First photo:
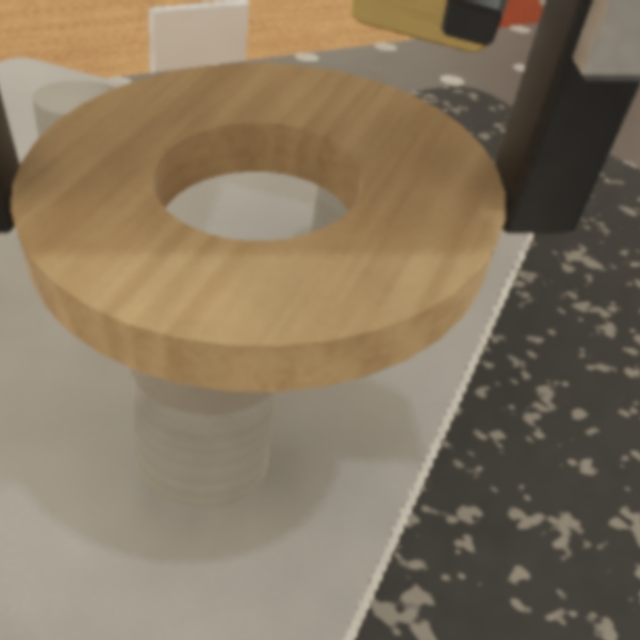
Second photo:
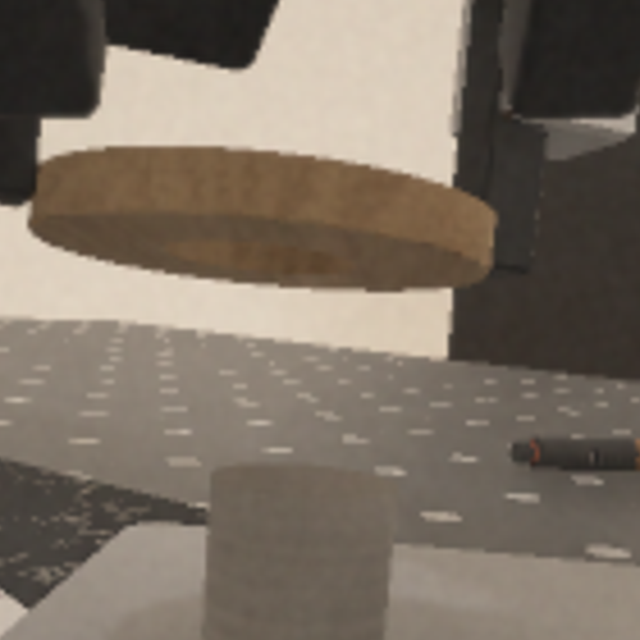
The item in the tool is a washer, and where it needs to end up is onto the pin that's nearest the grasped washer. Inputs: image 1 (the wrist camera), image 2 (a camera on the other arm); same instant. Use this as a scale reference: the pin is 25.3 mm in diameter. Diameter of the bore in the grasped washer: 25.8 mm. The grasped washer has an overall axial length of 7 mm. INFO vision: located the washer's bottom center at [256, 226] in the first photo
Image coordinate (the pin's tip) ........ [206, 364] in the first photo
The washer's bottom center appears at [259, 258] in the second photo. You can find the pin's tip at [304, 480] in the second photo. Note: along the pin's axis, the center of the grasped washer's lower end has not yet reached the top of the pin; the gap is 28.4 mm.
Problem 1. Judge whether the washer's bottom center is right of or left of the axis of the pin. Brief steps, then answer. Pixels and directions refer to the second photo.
Bottom at [259, 258], pin at [304, 480]
Gap along the axis ≈ 28.4 mm
Pushed straight on, it lands at [247, 470]
Its miss has a component of 57.2 px left
Scale that way ≈ 7.34 px/mm
Offset = 57.2 / 7.34 = 7.8 mm
Answer: left

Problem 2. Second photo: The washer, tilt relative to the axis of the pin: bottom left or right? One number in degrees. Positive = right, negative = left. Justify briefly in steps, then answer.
Bottom at [259, 258]
10 mm back along its center line: [266, 180]
If it were straight, that would be at [264, 178]
The difference has a component of 2.0 px right
At about 7.68 px/mm, that's 2.0 / 7.68 = 0.3 mm
Its top leans asin(0.3 / 10) = 2° that way, so its bottom points left
Answer: -2

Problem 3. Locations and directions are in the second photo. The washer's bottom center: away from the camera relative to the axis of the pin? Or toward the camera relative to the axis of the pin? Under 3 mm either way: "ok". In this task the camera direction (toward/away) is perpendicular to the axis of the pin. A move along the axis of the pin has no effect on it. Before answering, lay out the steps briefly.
The second photo: bottom at [259, 258], pin at [304, 480]
The first photo: bottom at [256, 226], pin at [206, 364]
Let g be the gap along the axis, d the offset away from the second photo's camera, and s the offset to the right in the second photo
s ≈ -7.8 mm
In the second photo it looks 28.7 mm out along the axis: 0.98 g + 0.18 d = 28.7
In the first photo it looks 18.2 mm out along the axis: 0.79 g - 0.57 d + 0.21 s = 18.2
Solving: g = 28.4 mm, d = 4.6 mm
Answer: away

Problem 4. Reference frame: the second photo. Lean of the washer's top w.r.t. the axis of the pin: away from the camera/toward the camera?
away

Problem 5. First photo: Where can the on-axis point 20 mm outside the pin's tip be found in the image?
[211, 255]

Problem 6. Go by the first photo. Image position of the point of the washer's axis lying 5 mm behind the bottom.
[257, 191]

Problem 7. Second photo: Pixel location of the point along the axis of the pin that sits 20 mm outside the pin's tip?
[315, 328]

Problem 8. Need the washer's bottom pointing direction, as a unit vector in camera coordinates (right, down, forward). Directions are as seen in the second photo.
[-0.09, 0.99, 0.12]

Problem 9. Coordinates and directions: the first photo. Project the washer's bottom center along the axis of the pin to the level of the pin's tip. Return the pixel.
[240, 393]

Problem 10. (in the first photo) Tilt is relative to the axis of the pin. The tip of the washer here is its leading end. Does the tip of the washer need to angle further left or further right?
Further left

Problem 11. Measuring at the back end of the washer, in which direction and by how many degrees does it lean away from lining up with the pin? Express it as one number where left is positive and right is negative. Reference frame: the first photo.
+4°
